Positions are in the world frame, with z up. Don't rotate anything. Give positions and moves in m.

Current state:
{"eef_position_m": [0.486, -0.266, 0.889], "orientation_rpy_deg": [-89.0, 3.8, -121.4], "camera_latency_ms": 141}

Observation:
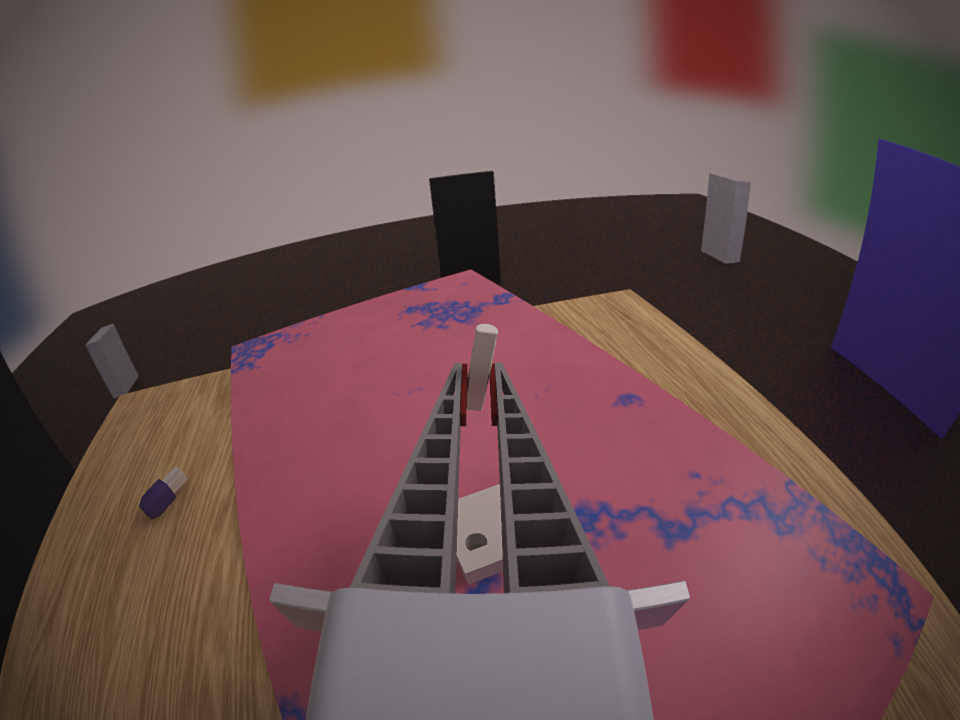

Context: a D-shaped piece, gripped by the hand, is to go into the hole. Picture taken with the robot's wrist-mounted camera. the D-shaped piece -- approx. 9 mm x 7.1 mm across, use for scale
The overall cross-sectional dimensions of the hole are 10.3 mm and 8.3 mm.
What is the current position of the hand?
[0.486, -0.266, 0.889]
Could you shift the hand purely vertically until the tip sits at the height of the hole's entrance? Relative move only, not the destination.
[0.000, 0.000, -0.045]
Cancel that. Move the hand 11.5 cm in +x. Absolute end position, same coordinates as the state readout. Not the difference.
[0.601, -0.266, 0.889]
